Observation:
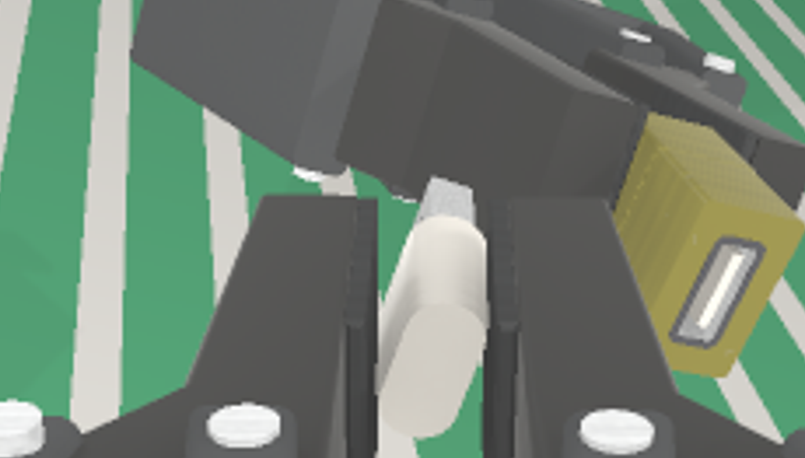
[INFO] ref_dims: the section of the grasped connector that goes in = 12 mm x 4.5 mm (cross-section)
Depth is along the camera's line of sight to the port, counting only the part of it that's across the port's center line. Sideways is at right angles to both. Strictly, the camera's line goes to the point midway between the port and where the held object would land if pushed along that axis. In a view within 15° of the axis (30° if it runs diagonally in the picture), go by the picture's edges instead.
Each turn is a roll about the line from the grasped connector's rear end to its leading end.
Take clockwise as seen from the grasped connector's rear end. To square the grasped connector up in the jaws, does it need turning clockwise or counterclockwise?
Counterclockwise
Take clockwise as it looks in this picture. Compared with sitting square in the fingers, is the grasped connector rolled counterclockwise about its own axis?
No
